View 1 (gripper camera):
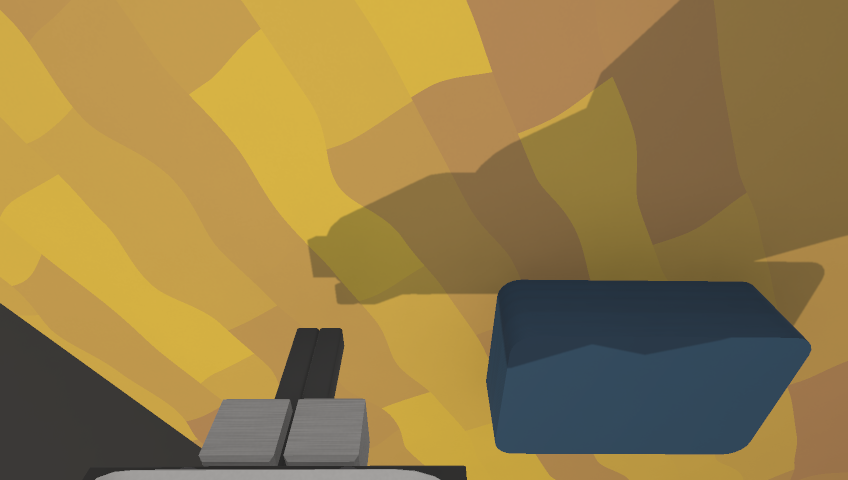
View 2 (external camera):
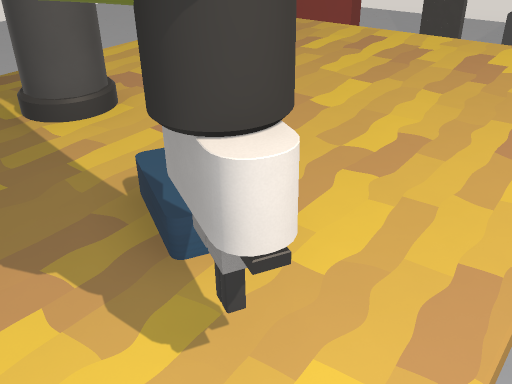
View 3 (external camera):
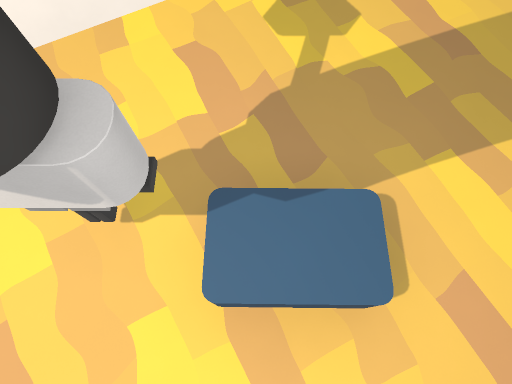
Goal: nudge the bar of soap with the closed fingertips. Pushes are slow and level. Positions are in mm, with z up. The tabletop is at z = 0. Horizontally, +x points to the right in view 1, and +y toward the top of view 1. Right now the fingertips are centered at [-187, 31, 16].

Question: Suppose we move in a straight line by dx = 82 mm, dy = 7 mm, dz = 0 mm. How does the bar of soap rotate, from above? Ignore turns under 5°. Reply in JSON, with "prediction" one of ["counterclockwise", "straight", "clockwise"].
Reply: {"prediction": "clockwise"}

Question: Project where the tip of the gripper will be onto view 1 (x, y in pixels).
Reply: [576, 321]

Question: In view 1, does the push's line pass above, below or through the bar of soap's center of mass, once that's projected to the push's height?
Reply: Above it
